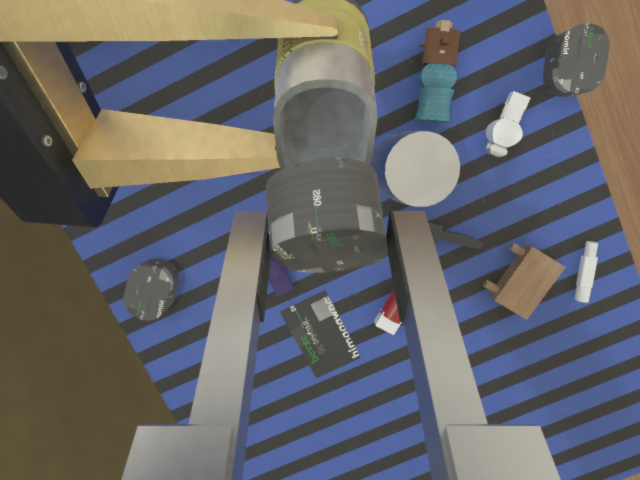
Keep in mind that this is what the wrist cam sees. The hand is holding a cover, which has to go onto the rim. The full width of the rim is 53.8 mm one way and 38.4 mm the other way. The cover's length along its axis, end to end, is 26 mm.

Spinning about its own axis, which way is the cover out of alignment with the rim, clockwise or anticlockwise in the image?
It's out anticlockwise.
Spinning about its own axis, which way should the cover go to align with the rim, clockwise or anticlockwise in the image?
It should go clockwise.
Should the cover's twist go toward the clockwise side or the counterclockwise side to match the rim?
clockwise
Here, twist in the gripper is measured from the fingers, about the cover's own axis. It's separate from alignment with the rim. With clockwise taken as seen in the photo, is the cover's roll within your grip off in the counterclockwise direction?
Yes
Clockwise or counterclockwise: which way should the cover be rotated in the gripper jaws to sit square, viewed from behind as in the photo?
Clockwise
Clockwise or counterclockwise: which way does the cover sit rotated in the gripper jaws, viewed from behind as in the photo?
Counterclockwise
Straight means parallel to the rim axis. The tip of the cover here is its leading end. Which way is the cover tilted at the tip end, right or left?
Left
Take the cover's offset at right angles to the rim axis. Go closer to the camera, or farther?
Closer.
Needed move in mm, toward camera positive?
19 mm
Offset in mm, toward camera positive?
-19 mm
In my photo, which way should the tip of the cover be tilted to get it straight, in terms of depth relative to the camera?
Away from the camera
